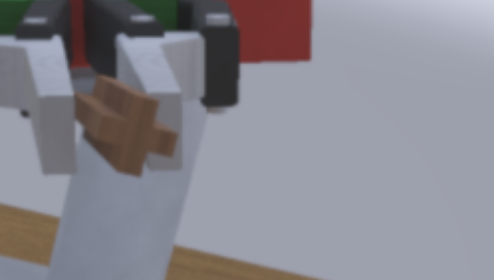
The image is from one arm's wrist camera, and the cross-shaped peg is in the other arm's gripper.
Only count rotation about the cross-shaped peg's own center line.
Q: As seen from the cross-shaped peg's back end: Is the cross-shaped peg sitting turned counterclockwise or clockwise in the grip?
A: Counterclockwise

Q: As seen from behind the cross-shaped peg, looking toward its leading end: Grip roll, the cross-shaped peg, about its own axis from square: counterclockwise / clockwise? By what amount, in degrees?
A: Counterclockwise, 16 degrees
